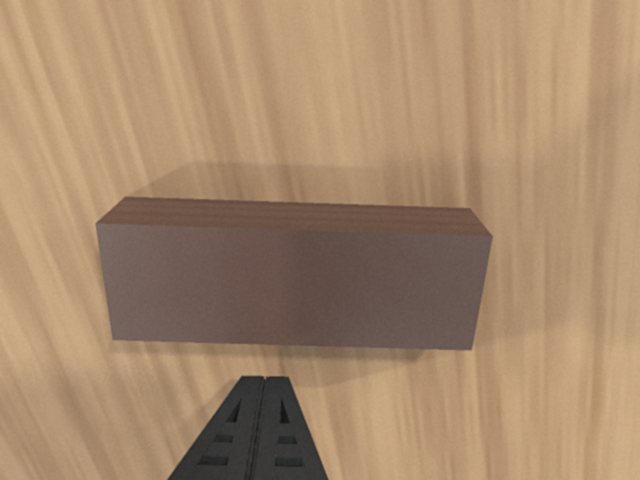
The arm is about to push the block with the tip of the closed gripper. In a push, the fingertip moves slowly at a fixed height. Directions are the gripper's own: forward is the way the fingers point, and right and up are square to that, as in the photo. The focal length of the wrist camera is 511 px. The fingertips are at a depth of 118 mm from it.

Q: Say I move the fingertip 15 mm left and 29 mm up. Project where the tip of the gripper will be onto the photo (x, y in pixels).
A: [193, 288]

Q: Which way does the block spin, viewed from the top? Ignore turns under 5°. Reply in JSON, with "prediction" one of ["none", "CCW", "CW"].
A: {"prediction": "CW"}

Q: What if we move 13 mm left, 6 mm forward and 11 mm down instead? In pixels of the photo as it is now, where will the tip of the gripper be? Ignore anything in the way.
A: [218, 418]

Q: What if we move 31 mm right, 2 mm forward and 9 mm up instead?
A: [401, 363]
